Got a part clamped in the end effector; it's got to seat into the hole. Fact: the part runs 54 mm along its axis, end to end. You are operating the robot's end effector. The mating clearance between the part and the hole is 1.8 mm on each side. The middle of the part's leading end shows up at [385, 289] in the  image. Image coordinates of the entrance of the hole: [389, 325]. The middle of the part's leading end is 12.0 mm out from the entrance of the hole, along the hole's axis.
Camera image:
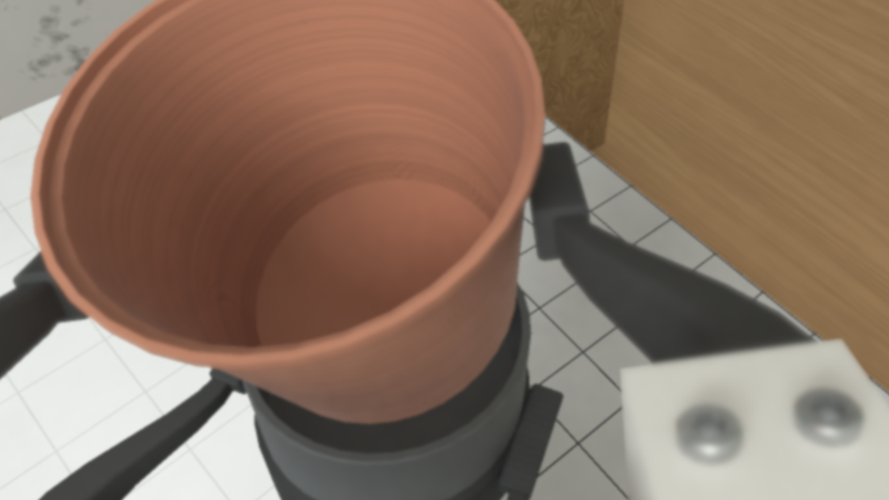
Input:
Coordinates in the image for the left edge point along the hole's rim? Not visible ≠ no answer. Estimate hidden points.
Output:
[248, 346]
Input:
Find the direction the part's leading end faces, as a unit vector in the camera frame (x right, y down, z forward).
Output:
[0.03, 0.52, 0.85]
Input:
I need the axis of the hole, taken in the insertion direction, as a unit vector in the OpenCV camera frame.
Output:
[-0.09, 0.70, 0.70]
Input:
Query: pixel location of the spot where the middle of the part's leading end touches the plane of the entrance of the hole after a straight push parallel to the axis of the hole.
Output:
[389, 326]
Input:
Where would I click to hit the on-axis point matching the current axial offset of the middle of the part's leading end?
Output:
[385, 288]
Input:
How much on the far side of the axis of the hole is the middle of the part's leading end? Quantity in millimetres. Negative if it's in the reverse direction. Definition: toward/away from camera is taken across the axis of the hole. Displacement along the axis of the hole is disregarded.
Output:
-0.1
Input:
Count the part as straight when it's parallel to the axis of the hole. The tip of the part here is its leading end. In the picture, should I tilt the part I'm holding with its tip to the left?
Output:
Yes
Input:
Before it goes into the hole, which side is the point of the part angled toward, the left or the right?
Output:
It's angled toward the right.
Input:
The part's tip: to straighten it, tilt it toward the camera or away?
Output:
Toward, by 12°.
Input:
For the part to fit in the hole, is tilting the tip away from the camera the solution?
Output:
No
